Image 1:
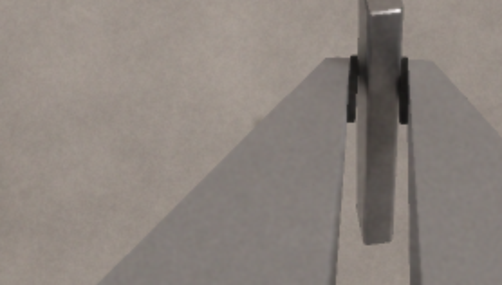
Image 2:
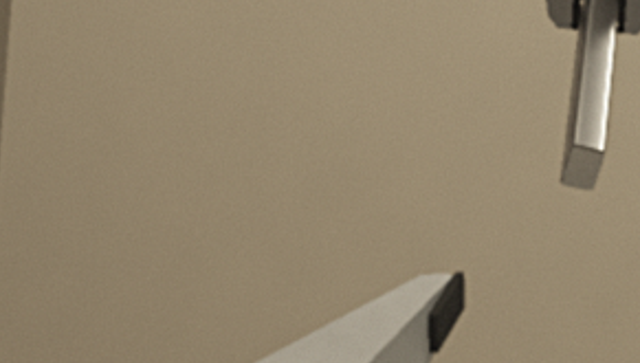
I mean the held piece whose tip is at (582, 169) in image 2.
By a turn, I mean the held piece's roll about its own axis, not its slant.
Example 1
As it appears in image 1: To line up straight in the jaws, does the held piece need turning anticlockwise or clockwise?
Clockwise

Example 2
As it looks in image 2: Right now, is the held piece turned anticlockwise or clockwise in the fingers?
Clockwise
